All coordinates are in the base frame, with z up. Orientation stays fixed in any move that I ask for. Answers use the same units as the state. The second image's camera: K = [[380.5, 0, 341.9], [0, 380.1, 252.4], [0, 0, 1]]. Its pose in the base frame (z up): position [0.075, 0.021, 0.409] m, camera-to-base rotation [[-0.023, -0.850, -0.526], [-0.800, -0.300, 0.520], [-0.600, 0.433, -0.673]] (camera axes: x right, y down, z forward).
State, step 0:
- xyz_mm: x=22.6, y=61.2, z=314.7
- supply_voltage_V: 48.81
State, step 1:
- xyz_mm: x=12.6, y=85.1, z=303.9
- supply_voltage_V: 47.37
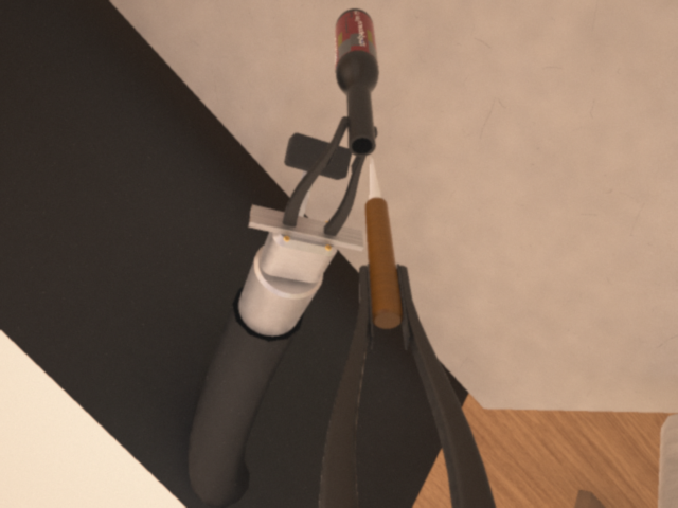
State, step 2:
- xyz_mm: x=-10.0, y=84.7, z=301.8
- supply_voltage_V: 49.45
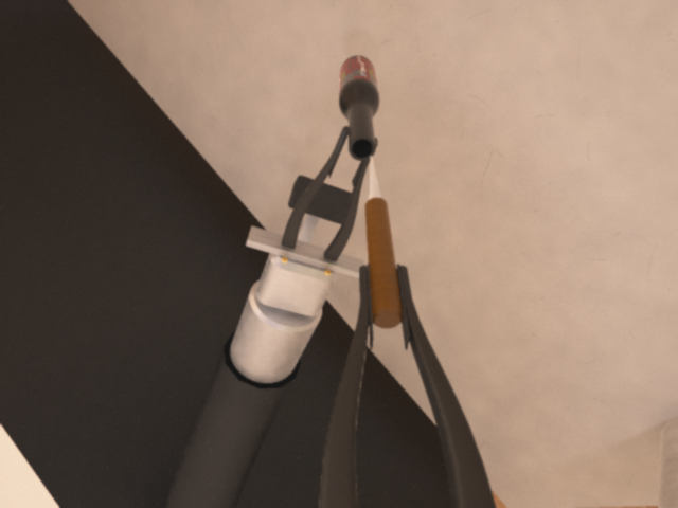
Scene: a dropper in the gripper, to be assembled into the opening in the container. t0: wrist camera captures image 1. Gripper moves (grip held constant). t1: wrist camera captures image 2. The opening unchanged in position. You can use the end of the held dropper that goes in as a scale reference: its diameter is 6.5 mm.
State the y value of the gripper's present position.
84.7

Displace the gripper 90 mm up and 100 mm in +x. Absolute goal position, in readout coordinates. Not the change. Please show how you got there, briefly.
Now at x=-10.0, y=84.7, z=301.8
Move by x=100.0, y=0.0, z=90.0
x: -10.0 + 100.0 = 90.0
y: 84.7 + 0.0 = 84.7
z: 301.8 + 90.0 = 391.8
So: x=90.0, y=84.7, z=391.8

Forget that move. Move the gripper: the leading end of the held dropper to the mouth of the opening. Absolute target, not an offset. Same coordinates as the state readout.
x=-7.3, y=93.0, z=298.8
